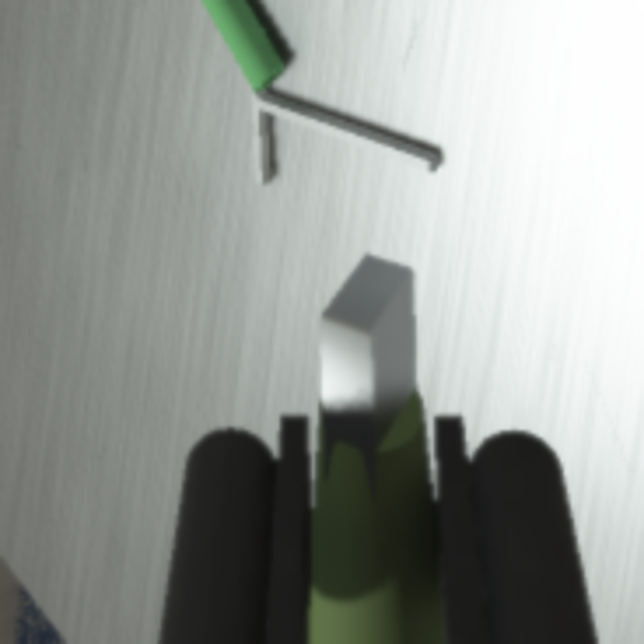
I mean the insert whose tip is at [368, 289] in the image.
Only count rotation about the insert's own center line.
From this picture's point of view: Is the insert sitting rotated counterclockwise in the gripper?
No
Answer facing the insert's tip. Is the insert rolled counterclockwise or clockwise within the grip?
Clockwise
